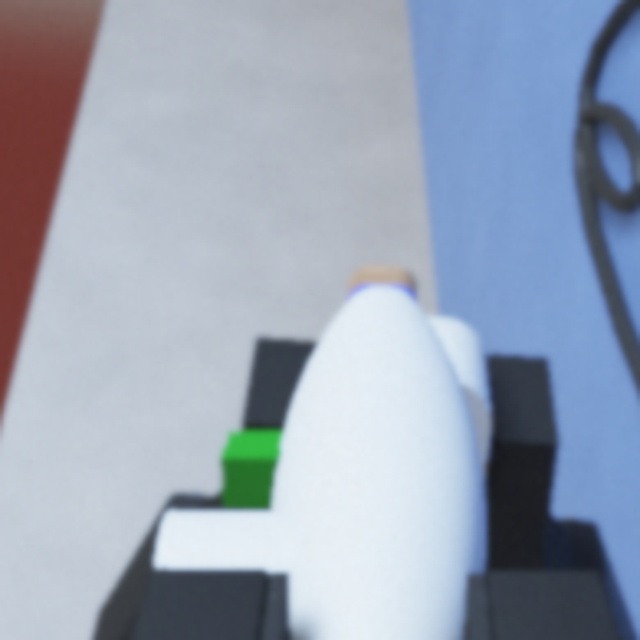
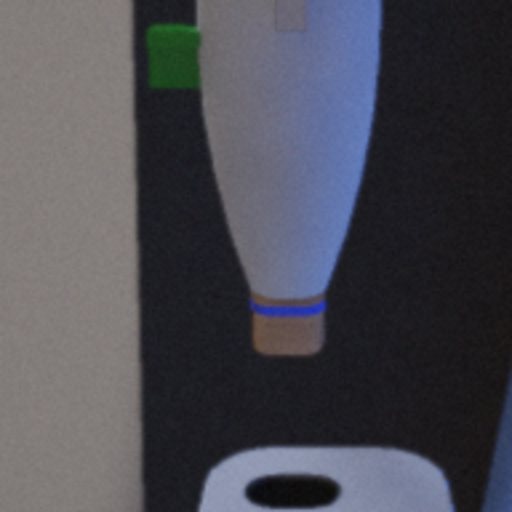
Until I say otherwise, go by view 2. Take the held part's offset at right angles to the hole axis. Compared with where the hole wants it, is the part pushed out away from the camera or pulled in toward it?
Pushed out
